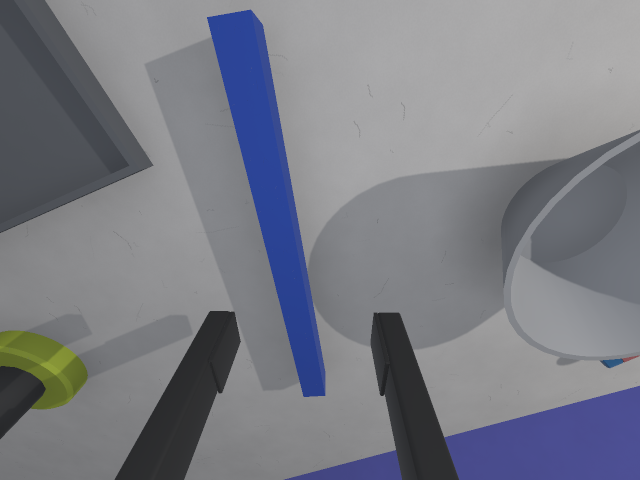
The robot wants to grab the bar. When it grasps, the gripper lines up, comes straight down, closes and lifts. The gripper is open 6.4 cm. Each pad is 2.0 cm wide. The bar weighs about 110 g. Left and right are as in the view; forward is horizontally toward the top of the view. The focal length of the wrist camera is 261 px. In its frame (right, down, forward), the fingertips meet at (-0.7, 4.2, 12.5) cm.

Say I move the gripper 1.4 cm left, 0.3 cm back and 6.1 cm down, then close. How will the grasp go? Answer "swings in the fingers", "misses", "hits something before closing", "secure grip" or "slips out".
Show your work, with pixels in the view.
Open fingertips: (244, 263) and (337, 263)
Their height above the table: 1.5 cm
Way in: clear.
The fingers overlap it by 0.8 cm from their tips.
Width at the pads: 2.1 cm
Once gripped, the pads press on it about 5° from head-on.
Weight: about 110 g
Center of mass: (288, 262), 0.2 cm horizontally from the middle of where it's gripped
The pads can hold that.
Answer: secure grip

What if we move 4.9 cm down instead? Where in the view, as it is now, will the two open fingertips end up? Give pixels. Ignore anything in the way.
(260, 269) and (359, 269)

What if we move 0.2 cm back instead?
(238, 330) and (371, 331)

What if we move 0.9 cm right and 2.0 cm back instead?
(260, 355) and (385, 356)

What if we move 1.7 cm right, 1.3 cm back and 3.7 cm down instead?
(284, 298) and (387, 298)
